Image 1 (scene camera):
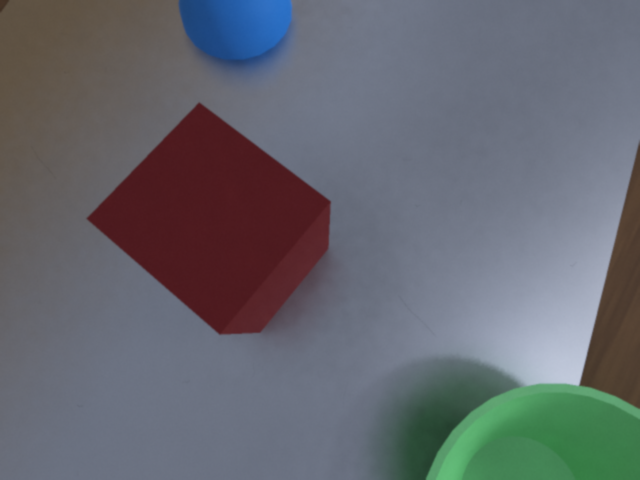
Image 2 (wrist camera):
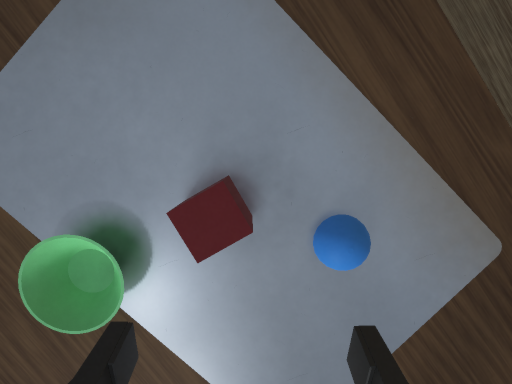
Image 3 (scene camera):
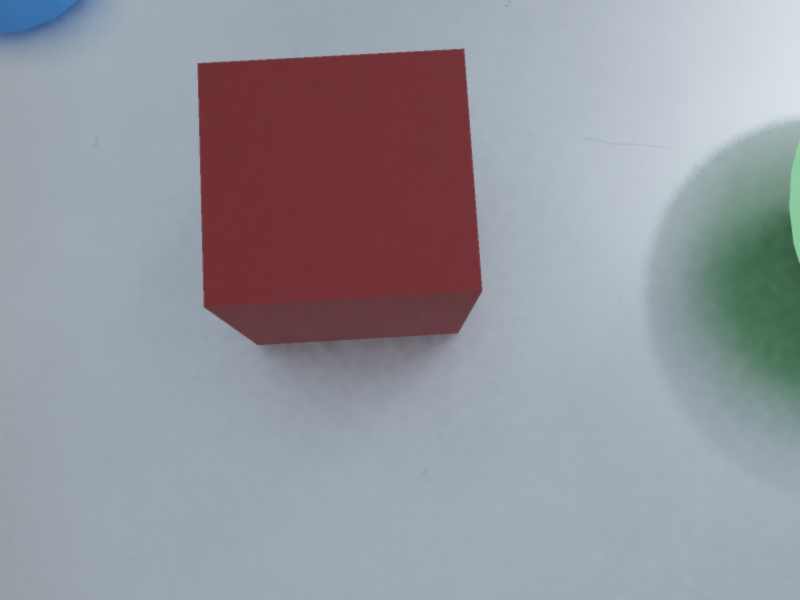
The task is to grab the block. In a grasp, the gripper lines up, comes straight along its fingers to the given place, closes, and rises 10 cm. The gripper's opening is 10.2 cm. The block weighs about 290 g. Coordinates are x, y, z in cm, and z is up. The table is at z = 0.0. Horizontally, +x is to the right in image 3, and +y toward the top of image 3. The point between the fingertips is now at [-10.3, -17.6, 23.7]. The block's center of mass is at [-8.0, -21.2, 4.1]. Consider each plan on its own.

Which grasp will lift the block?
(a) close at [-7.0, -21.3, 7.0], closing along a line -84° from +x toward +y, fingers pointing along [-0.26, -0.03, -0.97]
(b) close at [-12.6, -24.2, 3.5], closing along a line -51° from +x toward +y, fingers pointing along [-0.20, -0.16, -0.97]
(a)

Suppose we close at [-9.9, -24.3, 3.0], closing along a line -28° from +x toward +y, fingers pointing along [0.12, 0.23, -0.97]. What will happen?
It slips out as the fingers close.

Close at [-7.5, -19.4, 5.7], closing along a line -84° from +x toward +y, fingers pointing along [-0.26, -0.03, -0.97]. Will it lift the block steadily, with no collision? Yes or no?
Yes

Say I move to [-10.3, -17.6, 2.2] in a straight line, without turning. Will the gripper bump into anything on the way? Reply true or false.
true

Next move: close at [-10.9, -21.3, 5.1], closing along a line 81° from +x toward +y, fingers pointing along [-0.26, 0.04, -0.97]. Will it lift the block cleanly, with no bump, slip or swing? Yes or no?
Yes

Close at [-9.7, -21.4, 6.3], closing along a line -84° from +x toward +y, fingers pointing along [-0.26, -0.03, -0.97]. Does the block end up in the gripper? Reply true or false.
true

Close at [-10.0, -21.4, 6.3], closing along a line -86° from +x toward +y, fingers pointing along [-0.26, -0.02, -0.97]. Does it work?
Yes.

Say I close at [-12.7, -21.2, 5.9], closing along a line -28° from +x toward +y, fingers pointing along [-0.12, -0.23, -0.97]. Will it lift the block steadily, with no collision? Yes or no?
No

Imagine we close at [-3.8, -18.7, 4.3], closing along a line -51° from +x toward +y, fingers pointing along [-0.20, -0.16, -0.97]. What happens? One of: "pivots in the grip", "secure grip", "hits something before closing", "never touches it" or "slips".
slips

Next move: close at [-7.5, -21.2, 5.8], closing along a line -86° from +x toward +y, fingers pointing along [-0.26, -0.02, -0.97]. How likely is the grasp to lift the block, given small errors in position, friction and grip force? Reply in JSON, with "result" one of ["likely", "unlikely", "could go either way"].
{"result": "likely"}

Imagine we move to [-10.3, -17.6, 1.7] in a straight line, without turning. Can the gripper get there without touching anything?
No.
